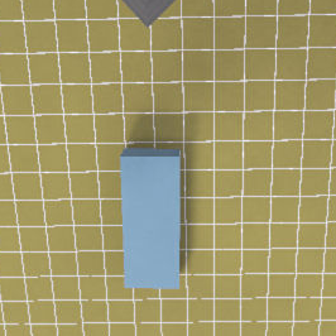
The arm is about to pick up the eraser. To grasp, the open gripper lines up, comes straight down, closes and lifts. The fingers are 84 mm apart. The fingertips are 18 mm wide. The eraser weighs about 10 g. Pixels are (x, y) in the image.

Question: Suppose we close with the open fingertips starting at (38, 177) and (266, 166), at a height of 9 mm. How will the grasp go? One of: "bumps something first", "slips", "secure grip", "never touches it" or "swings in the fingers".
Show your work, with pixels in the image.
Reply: Way in: clear.
The fingers overlap it by 3 mm from their tips.
Width at the pads: 21 mm
Once gripped, the pads press on it head-on.
Weight: about 10 g
Center of mass: (151, 219), 20 mm horizontally from the middle of where it's gripped
The pads can hold that.
Answer: secure grip
